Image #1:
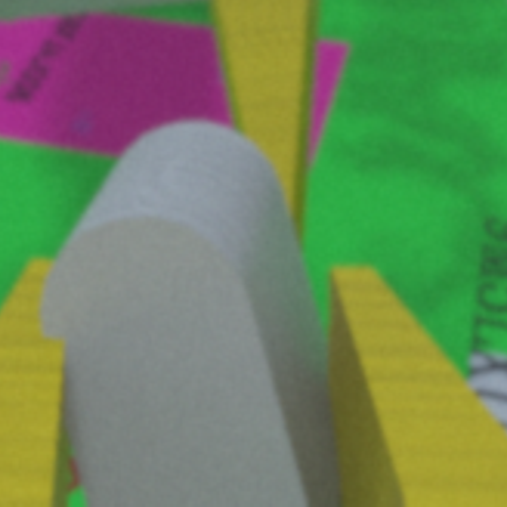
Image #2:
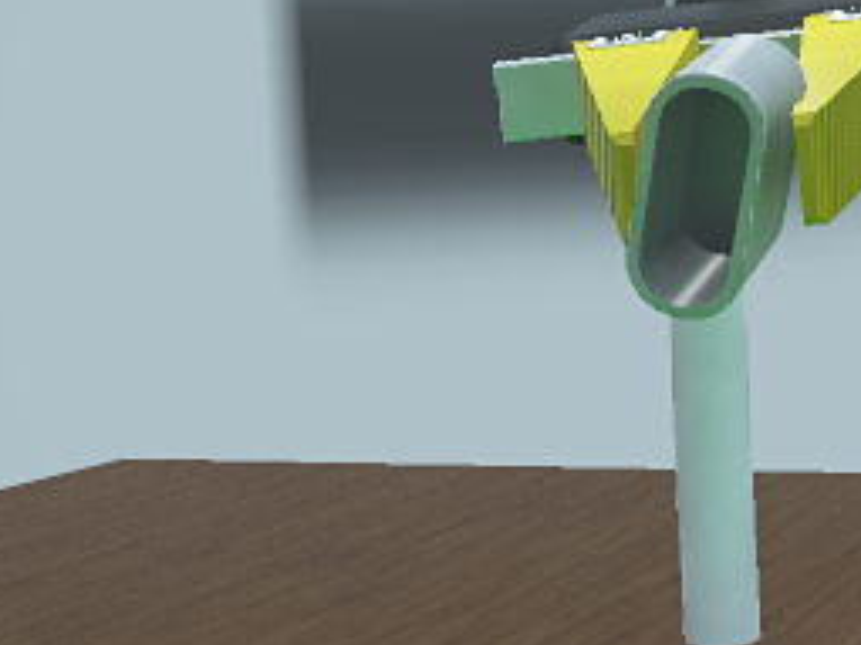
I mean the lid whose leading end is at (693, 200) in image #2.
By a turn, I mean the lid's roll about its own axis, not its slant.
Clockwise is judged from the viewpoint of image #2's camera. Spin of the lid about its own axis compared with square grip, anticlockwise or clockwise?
clockwise
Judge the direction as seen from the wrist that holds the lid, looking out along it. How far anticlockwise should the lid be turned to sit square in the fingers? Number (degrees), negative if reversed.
-17
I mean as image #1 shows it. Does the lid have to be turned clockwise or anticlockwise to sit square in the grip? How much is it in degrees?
17° clockwise
